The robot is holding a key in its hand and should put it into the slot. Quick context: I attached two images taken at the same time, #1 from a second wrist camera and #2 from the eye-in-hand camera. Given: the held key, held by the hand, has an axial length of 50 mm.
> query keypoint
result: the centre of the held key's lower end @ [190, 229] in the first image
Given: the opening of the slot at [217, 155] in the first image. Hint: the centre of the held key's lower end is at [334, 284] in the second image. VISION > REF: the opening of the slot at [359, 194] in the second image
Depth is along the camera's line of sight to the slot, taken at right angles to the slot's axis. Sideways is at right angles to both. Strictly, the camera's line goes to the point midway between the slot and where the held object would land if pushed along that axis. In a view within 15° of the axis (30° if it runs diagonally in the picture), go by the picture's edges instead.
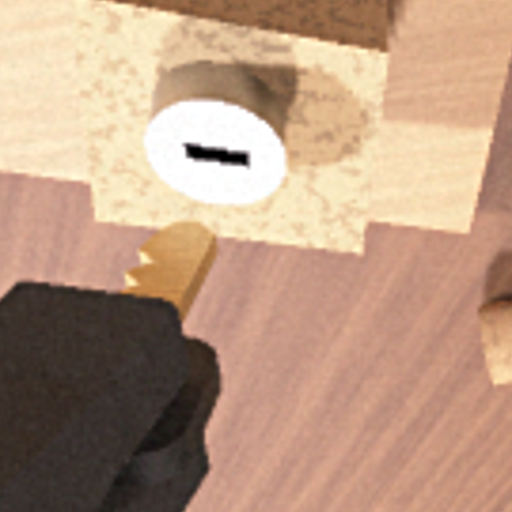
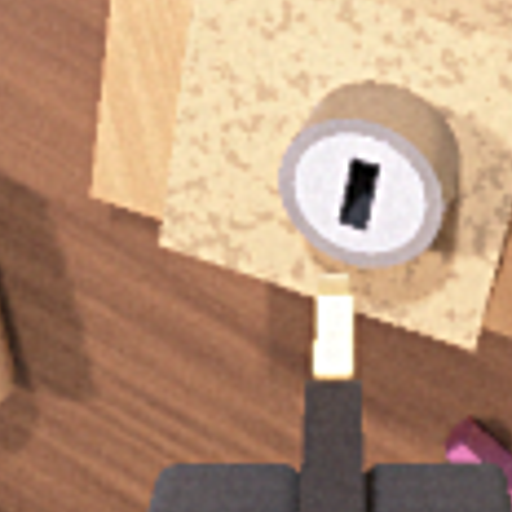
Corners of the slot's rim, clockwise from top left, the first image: [182, 140], [250, 150], [250, 169], [183, 159]
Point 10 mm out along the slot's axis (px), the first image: [213, 206]
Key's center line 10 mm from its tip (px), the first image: [169, 267]
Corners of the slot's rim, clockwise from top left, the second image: [351, 155], [381, 165], [367, 232], [337, 223]
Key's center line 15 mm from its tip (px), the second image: [333, 382]
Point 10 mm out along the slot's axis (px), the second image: [329, 250]
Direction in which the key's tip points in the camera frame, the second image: [-0.04, -0.26, 0.96]
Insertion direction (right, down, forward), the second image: [0.26, -0.36, 0.89]
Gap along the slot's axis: 17.3 mm
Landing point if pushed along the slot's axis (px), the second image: [386, 182]
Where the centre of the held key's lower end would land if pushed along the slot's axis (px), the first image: [197, 138]
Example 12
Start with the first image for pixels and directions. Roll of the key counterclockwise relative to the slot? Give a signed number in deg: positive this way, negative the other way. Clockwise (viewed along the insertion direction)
10
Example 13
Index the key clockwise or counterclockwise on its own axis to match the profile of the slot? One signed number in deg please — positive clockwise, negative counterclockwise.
10
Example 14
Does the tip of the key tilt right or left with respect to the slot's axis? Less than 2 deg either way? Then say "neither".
Right
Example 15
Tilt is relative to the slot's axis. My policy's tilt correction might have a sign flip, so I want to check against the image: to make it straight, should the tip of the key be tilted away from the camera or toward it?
The tip should be tilted toward the camera.
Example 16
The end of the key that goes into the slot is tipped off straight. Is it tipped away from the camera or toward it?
away
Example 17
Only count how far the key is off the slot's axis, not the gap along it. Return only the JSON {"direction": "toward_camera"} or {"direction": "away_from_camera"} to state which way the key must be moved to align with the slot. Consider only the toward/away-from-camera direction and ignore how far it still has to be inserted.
{"direction": "away_from_camera"}
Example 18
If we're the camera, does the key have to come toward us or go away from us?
away from us
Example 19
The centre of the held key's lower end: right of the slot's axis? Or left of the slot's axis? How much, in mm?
2.6 mm left
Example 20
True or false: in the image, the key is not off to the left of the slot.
False
